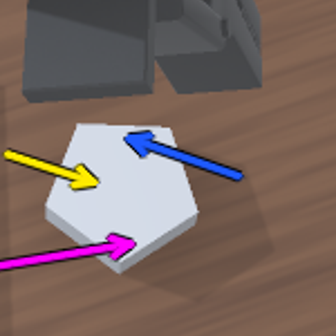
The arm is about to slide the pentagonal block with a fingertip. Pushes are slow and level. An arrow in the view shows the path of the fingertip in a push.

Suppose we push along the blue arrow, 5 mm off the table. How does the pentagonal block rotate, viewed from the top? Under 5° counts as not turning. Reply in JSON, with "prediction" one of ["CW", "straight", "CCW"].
{"prediction": "CCW"}
